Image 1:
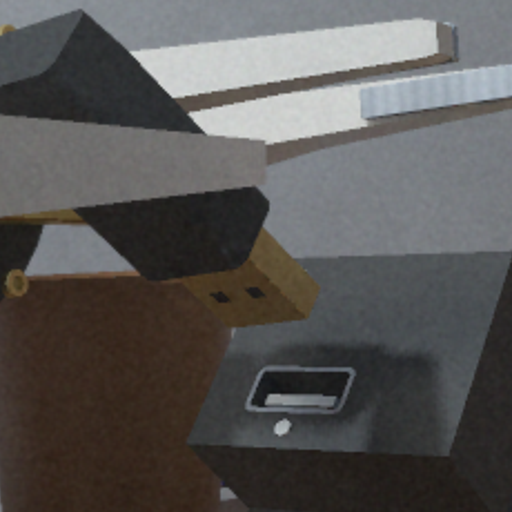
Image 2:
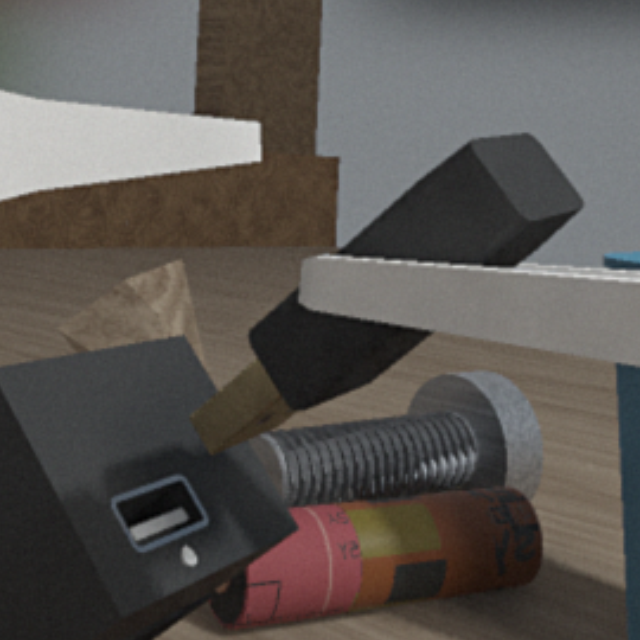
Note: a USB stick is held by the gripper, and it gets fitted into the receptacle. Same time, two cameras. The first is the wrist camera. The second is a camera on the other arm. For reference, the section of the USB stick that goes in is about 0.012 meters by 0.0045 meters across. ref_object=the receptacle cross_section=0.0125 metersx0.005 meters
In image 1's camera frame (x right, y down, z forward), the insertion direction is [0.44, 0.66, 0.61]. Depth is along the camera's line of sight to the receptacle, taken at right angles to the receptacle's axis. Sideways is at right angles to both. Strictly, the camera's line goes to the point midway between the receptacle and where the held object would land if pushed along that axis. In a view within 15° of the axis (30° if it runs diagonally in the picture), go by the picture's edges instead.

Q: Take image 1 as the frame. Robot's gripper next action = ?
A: Tilt the USB stick's rear end 5° right and 6° towards the camera, pivoting on its leading end. Move the USB stick 3.7 mm left. Then slide it straight in.
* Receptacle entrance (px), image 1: (299, 389)
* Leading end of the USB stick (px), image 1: (275, 308)
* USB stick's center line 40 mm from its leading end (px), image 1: (36, 69)
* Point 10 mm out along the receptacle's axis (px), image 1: (257, 339)
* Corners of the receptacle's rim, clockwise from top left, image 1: (263, 370), (351, 372), (337, 409), (248, 406)
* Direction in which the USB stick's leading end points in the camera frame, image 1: [0.55, 0.65, 0.53]
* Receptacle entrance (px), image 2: (161, 512)
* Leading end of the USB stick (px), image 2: (234, 422)
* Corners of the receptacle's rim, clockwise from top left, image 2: (113, 503), (182, 478), (205, 519), (138, 548)
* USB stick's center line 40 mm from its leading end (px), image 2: (511, 190)
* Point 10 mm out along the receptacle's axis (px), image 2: (227, 460)
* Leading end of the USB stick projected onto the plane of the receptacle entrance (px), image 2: (158, 482)
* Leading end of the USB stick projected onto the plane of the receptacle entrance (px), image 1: (323, 367)
